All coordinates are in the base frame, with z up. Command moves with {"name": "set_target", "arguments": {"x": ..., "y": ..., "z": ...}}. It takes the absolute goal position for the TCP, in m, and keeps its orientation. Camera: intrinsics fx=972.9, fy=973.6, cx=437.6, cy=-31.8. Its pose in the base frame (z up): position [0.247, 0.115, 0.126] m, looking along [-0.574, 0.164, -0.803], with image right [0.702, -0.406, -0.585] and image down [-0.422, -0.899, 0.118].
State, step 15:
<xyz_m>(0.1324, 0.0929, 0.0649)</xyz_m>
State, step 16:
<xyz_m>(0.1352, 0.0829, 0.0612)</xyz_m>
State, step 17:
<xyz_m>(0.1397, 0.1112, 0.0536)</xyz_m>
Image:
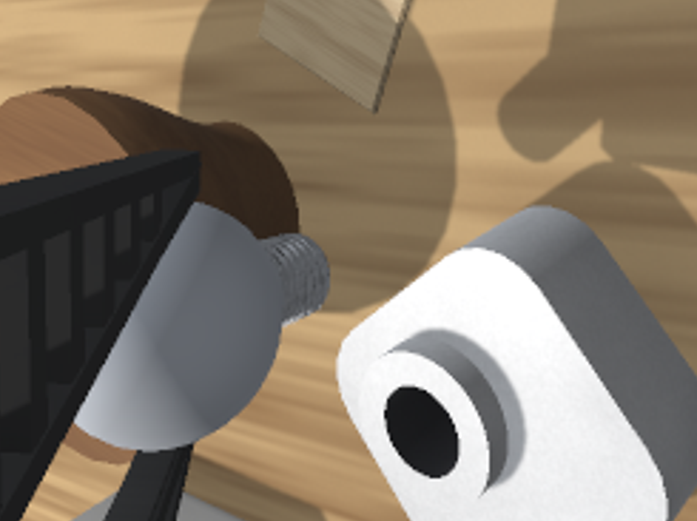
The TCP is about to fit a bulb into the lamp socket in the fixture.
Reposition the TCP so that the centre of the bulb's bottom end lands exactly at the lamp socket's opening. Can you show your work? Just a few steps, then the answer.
Now at (0.1397, 0.1112, 0.0536)
Move by (0.0021, -0.0275, -0.0085)
x: 0.1397 + 0.0021 = 0.1418
y: 0.1112 - 0.0275 = 0.0837
z: 0.0536 - 0.0085 = 0.0451
Final answer: {"name": "set_target", "arguments": {"x": 0.1418, "y": 0.0837, "z": 0.0451}}
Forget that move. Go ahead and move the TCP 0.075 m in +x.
{"name": "set_target", "arguments": {"x": 0.2147, "y": 0.1112, "z": 0.0536}}
